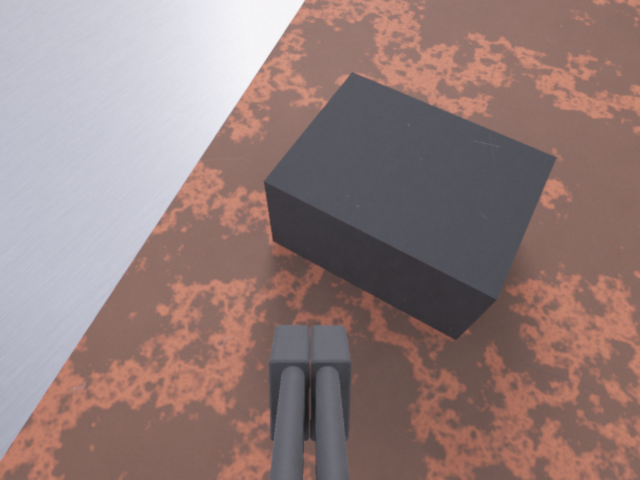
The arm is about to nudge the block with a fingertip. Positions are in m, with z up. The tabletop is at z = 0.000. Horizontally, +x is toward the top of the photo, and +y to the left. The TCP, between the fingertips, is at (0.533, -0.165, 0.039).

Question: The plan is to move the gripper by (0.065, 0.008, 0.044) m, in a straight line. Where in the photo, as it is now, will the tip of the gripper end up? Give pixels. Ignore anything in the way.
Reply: (283, 82)

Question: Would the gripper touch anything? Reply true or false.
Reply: false

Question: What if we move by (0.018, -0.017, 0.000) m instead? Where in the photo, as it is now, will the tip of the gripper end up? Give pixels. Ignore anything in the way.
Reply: (365, 302)

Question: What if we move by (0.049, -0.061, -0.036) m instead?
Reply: (459, 264)

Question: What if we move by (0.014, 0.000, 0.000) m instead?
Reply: (310, 316)

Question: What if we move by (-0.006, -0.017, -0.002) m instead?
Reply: (369, 385)
